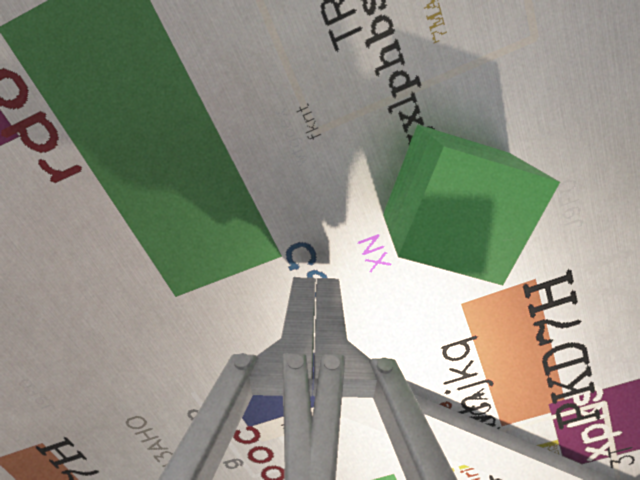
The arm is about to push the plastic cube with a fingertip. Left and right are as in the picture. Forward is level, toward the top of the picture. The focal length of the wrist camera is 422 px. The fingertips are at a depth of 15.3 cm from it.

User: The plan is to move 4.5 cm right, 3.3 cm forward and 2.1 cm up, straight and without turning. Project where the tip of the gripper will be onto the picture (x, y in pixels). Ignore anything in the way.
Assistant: (473, 226)

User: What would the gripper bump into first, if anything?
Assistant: The plastic cube

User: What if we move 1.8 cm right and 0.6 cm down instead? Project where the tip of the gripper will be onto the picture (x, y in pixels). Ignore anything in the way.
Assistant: (364, 279)

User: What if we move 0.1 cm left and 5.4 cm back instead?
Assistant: (313, 398)
